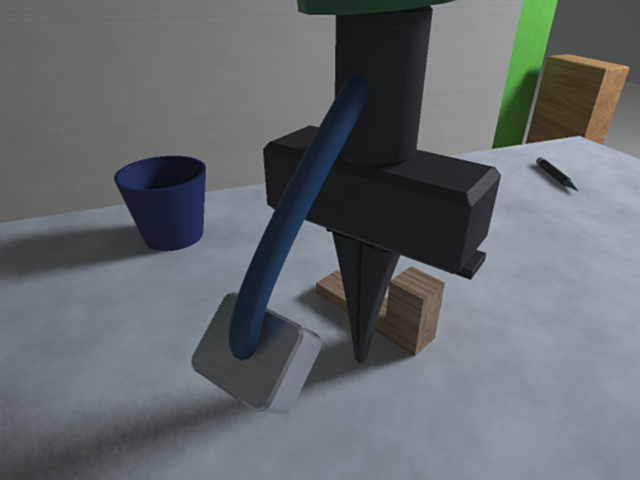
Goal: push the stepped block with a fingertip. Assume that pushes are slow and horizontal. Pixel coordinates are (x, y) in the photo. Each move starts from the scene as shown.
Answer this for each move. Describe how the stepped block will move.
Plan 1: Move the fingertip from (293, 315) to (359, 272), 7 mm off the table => It slides, and turns clockwise by about 35° (seen from above).
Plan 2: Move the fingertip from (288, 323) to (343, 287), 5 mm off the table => It slides, and turns clockwise by about 20° (seen from above).
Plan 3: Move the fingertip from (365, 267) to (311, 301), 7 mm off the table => It slides, and turns counterclockwise by about 35° (seen from above).
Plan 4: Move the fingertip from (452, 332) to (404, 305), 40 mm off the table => It slides, and turns clockwise by about 5° (seen from above).
